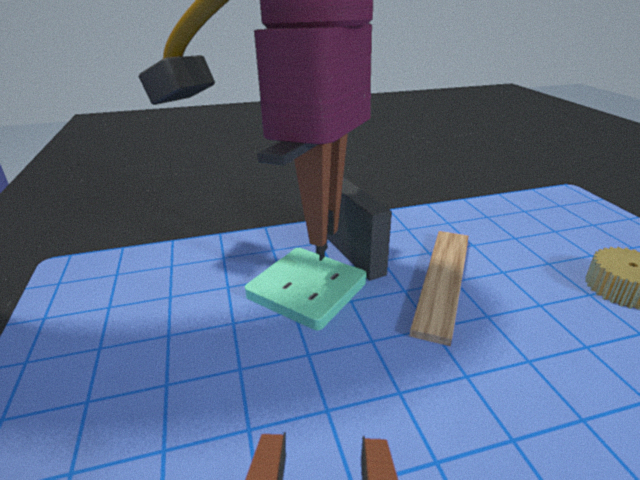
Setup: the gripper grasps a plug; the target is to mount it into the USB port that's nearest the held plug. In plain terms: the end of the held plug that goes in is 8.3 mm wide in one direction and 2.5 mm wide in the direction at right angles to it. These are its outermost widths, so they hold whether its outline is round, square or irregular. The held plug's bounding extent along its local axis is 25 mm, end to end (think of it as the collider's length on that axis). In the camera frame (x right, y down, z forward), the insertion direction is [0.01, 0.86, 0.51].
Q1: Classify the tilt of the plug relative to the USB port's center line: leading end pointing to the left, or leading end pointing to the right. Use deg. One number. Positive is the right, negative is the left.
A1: 1

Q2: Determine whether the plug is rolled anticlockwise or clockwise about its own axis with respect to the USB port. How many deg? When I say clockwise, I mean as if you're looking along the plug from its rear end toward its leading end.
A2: Can't tell exactly from this view: somewhere between 19° clockwise and 20° anticlockwise. I'd look again from closer, or from another side.

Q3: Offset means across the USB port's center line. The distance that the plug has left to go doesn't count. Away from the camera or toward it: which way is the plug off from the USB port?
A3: away

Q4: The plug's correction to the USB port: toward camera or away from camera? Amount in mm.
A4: Toward camera, 2.6 mm.

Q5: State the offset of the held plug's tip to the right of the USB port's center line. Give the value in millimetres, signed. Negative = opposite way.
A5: -10.1

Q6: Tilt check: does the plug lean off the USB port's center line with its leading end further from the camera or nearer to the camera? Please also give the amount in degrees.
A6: Can't tell exactly from this view: somewhere between 26° nearer and 2° further. I'd look again from closer, or from another side.

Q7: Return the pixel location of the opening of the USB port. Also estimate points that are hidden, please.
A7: [334, 276]

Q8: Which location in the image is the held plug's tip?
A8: [322, 258]

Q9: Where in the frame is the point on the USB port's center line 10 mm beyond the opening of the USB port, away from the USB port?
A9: [334, 266]

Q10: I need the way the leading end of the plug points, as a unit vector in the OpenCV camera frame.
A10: [0.03, 0.89, 0.46]

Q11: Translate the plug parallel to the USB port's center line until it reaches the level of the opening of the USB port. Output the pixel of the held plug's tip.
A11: [322, 274]

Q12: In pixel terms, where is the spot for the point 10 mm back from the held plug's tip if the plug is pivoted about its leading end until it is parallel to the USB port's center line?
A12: [321, 248]
